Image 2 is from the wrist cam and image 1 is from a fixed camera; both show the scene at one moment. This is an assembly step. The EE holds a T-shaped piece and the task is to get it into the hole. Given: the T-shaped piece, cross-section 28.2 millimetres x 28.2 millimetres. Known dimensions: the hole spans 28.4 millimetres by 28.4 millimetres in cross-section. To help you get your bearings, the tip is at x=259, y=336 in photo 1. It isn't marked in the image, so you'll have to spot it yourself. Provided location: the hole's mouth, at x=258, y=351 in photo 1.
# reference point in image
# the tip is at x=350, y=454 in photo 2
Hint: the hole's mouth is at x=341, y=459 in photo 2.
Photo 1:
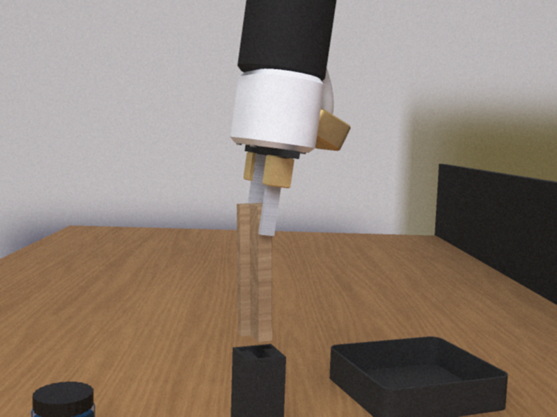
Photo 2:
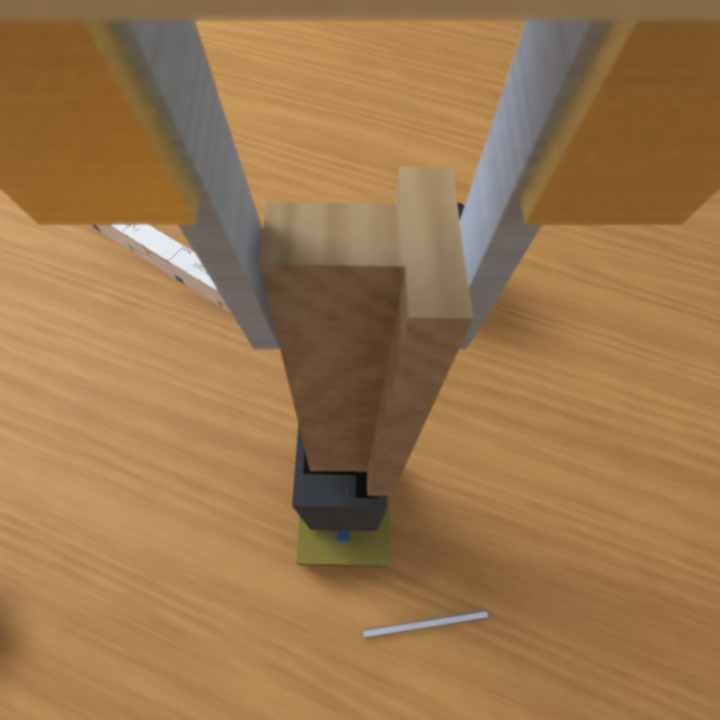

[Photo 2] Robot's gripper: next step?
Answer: Shift the T-shaped piece 0.37 cm left and 0.14 cm up in the image. Then slide it straight in.

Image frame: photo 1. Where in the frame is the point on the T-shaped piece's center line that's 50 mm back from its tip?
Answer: x=259, y=277

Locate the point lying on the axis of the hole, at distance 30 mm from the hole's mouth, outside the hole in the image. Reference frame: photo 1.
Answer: x=259, y=316

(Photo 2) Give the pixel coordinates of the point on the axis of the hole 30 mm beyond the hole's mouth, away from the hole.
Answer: x=339, y=436

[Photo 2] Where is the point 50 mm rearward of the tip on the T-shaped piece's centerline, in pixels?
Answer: x=353, y=400

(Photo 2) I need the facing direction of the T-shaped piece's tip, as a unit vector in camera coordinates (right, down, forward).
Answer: [-0.03, 0.47, 0.88]

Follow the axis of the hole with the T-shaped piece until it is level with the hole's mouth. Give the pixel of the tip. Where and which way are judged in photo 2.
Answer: x=350, y=463

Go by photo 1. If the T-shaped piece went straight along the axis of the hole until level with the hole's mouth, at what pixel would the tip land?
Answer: x=258, y=350

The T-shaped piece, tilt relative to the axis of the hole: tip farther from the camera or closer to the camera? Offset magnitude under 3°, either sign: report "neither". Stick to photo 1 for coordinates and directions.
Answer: neither
